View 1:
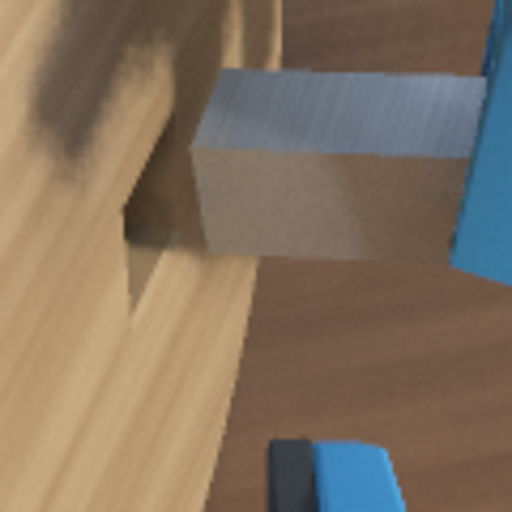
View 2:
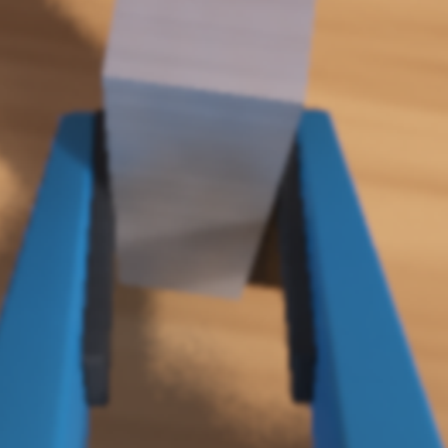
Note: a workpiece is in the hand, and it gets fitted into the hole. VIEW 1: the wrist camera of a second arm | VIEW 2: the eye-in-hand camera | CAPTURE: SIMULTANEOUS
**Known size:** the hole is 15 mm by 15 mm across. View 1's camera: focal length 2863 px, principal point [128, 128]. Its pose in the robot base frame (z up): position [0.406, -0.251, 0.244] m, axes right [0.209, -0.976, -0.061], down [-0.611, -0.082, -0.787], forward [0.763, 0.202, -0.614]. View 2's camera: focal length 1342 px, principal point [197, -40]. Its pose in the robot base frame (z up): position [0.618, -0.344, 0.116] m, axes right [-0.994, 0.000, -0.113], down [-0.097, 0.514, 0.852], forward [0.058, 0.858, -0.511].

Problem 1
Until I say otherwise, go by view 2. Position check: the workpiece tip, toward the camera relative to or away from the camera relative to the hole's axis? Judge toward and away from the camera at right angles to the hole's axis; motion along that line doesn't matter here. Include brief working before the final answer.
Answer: View 2: tip at [187, 232], hole at [234, 215]
View 1: tip at [214, 160], hole at [153, 221]
Let g be the gap along the axis, d the offset away from view 2's camera, and s the offset to the right in view 2
s ≈ -4.3 mm
In view 2 it looks -3.6 mm out along the axis: 0.36 g + 0.93 d + 0.04 s = -3.6
In view 1 it looks 5.1 mm out along the axis: 0.96 g + 0.13 d - 0.24 s = 5.1
Solving: g = 5.0 mm, d = -5.6 mm
So: Toward
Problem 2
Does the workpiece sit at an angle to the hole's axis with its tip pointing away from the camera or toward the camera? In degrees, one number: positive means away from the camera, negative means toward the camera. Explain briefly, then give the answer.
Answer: Tip at [187, 232]
50 mm back along its center line: [206, 74]
If it were straight, that would be at [254, 23]
The difference has a component of 62.0 px toward the camera
At about 11.51 px/mm, that's 62.0 / 11.51 = 5.4 mm
Its rear end leans asin(5.4 / 50) = 6° that way, so its tip points away from the camera
So: 6
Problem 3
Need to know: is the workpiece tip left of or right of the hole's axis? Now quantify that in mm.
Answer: Left, 4.3 mm
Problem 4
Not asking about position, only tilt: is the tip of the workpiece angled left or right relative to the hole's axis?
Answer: Right
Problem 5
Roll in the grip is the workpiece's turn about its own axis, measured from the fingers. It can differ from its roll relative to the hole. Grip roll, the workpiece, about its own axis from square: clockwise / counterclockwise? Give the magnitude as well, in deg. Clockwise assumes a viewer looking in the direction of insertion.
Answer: Clockwise, 8°
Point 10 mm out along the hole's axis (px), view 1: [249, 237]
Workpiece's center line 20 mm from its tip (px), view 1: [411, 168]
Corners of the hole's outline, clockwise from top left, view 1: [172, 117], [179, 231], [134, 325], [124, 210]
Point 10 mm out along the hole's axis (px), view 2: [246, 184]
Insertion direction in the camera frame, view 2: [-0.11, 0.50, 0.86]
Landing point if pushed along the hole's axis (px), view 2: [183, 246]
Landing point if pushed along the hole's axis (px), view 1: [167, 152]
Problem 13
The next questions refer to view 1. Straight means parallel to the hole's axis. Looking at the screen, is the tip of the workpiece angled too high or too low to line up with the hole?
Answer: Too low
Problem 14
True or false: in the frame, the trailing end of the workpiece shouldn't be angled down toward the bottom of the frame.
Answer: False
